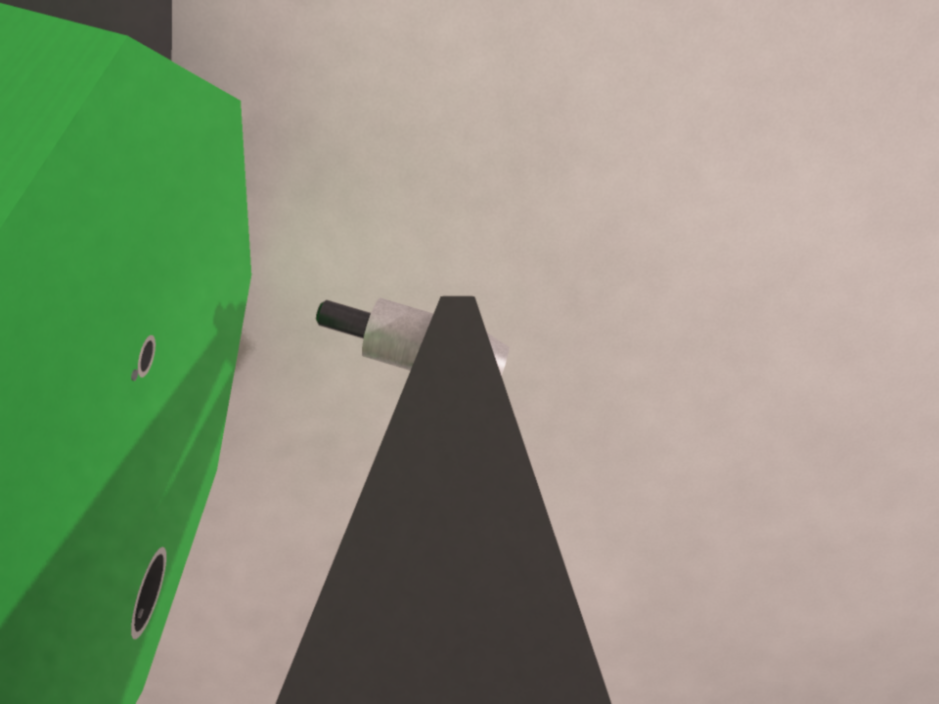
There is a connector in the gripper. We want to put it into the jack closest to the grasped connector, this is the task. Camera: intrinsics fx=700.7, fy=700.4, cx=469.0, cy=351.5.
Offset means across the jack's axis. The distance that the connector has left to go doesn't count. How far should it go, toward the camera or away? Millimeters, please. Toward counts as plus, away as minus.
+10 mm

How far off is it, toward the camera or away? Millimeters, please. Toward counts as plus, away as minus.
-10 mm

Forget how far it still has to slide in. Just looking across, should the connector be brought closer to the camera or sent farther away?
closer

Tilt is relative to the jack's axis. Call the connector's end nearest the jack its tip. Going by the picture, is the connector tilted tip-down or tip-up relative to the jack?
tip-up

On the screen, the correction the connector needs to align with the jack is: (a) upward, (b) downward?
(b) downward

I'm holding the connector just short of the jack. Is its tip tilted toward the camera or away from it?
Away from the camera.
